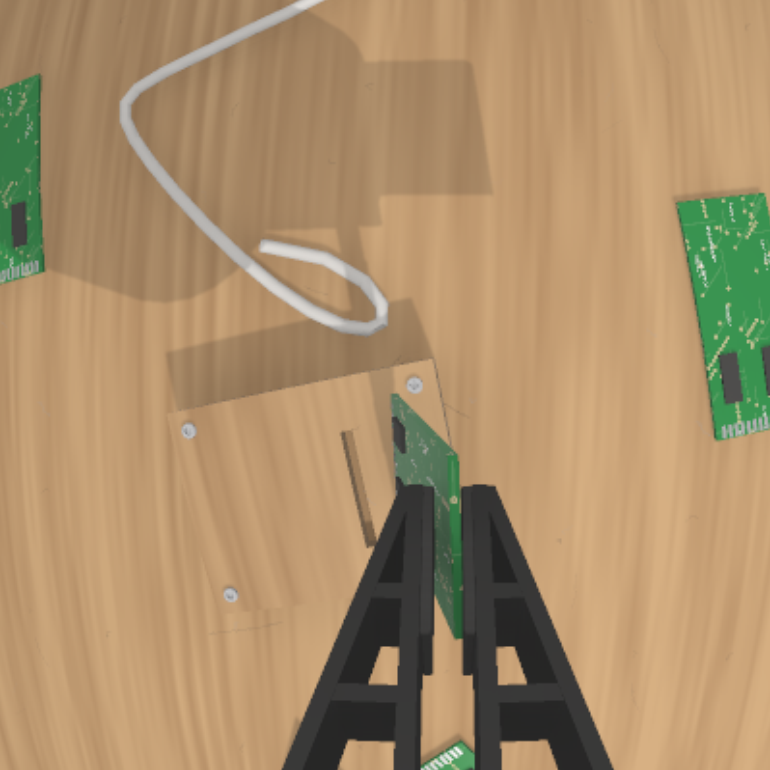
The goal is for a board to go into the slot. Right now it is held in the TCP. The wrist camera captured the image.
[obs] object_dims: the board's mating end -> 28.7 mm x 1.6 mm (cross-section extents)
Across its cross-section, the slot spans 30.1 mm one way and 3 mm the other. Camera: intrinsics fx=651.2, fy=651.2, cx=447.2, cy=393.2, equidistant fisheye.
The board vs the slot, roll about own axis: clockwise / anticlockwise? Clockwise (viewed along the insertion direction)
Clockwise
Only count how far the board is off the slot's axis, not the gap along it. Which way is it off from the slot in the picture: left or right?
Right
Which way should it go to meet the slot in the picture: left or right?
Left
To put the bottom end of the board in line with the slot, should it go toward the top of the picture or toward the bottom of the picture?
Down
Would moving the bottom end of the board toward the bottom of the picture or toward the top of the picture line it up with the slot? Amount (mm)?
10 mm down
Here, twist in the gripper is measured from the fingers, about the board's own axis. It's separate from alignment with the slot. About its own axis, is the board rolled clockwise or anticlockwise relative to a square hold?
Anticlockwise
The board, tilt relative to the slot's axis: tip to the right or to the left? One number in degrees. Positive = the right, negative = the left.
-12
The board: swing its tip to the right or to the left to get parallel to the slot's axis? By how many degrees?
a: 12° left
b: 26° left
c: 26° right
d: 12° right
d
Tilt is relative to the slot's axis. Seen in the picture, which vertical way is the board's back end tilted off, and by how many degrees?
Down, 3°
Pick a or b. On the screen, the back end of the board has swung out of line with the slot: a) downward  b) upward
a
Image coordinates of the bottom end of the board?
(396, 451)
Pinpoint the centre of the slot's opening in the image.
(359, 489)
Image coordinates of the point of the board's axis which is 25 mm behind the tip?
(411, 477)
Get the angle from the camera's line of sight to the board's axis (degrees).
14
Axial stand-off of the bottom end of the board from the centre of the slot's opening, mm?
Hard to tell from nearly end-on: probably 0 to 16 mm. A look from the side would settle it.
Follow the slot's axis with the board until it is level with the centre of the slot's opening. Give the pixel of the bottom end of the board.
(397, 451)
